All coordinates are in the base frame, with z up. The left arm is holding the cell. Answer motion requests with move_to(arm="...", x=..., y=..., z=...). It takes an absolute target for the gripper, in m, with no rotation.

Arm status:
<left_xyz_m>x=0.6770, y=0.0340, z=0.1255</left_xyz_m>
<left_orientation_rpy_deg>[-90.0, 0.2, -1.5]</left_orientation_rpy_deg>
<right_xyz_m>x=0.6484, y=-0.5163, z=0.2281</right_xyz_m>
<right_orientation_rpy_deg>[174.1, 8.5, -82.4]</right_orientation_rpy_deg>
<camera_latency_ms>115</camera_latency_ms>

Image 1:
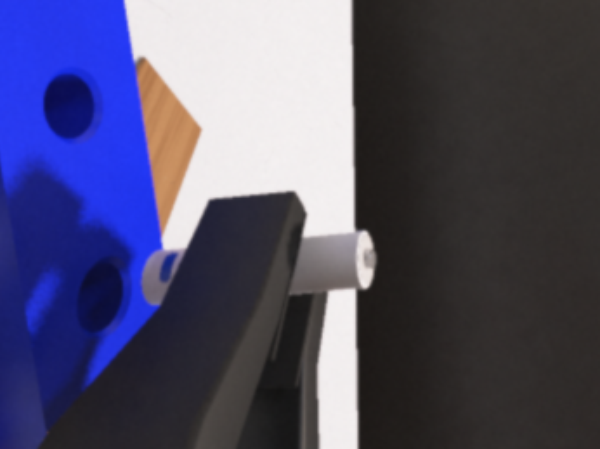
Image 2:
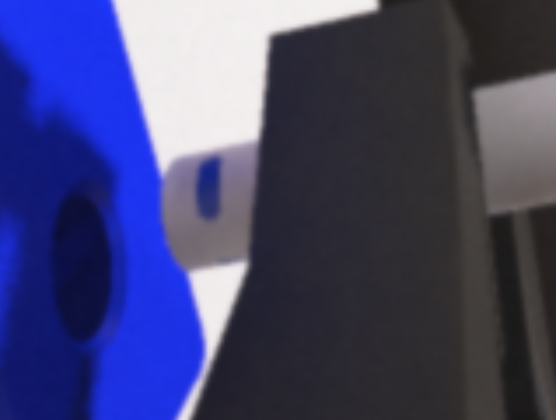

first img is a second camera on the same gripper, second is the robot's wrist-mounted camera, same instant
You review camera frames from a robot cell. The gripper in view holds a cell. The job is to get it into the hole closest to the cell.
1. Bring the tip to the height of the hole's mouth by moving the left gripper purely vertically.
move_to(arm="left", x=0.6770, y=0.0340, z=0.1162)
